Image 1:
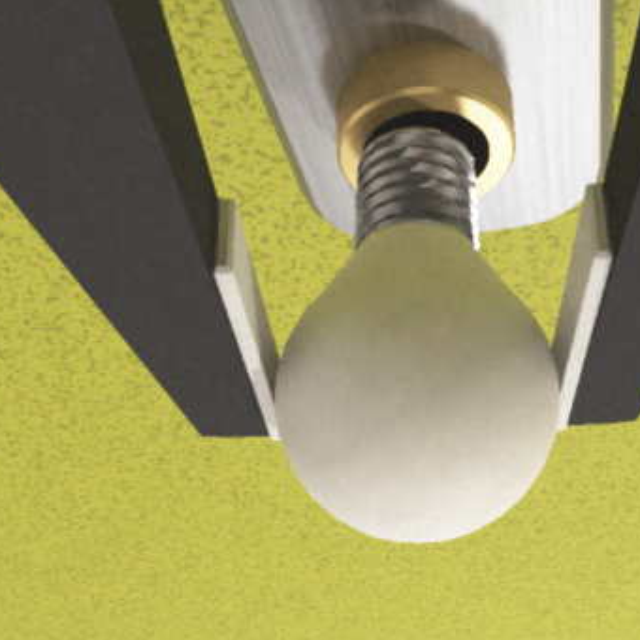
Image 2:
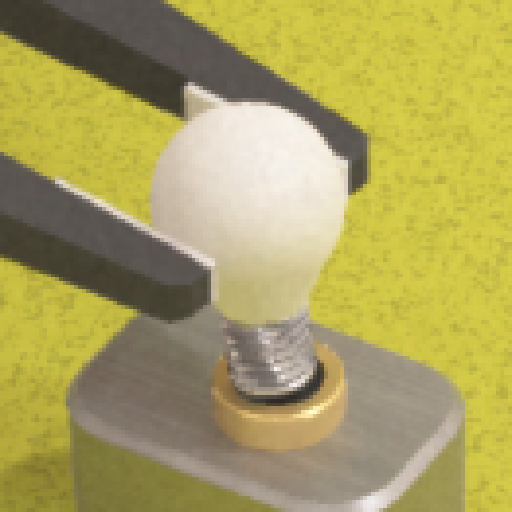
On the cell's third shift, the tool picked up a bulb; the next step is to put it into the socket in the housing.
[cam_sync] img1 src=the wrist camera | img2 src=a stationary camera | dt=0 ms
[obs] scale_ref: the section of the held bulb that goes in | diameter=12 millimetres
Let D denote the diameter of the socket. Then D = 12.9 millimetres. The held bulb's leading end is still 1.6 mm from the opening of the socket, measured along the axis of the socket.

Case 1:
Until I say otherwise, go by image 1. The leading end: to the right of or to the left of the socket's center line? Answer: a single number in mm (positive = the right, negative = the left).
-1.1

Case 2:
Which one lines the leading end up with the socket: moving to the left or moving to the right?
right
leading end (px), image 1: (415,170)
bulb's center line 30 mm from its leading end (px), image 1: (417,432)
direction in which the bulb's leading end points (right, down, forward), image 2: [0.10, 0.67, 0.73]
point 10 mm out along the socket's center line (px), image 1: (429,241)
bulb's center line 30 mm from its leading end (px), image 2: (245,181)
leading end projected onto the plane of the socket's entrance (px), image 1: (415,156)

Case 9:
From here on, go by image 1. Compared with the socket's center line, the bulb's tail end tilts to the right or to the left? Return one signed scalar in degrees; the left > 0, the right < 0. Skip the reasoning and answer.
1
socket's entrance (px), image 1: (426,156)
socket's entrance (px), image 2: (277,375)
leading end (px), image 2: (272,369)
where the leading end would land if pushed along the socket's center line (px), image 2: (272,379)

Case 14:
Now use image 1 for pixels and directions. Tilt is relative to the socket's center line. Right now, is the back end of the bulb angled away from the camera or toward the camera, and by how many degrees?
Toward the camera, 5 degrees

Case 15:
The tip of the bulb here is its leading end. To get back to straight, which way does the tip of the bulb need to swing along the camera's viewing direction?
Toward the camera

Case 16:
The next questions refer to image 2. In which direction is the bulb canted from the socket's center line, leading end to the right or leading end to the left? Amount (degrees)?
right, 5°

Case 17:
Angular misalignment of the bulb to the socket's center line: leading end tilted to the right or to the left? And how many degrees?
right, 5°
